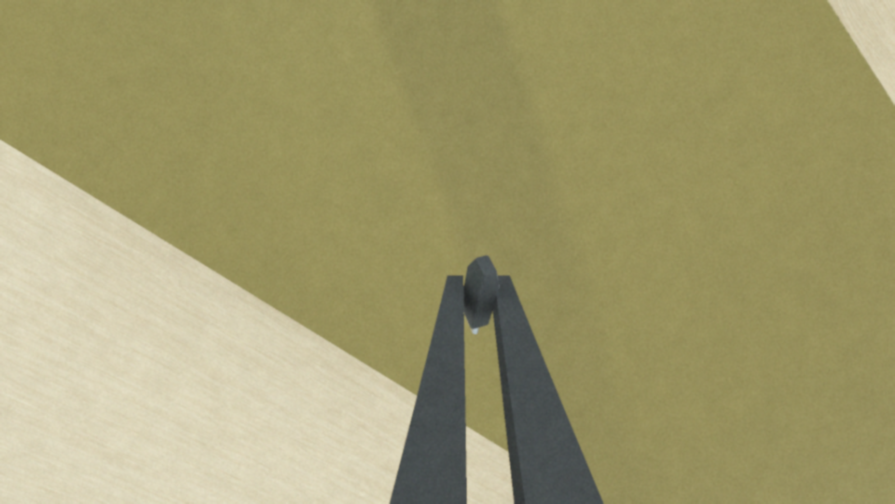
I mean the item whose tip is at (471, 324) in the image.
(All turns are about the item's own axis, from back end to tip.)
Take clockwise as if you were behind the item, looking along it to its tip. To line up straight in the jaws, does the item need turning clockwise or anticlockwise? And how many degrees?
21.2° clockwise
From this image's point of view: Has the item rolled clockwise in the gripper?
no
